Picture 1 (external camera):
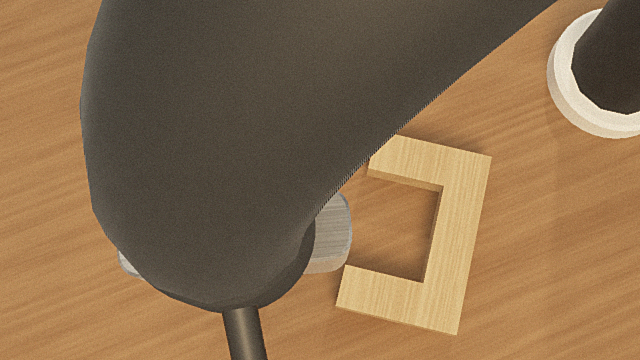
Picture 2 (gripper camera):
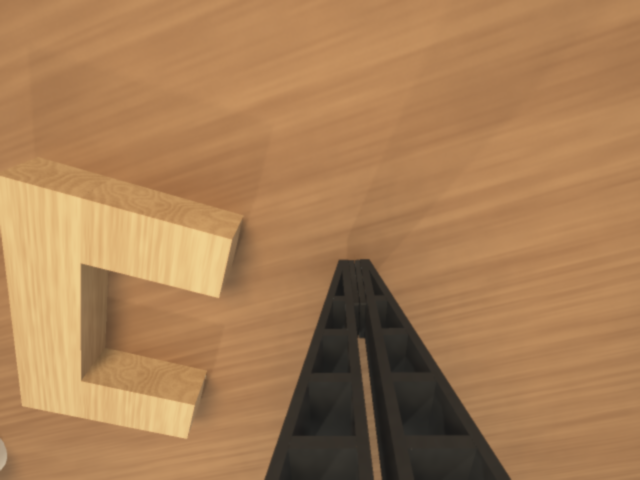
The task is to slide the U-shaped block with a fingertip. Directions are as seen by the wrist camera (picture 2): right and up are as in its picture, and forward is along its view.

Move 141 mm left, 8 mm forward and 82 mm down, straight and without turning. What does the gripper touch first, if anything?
Nothing
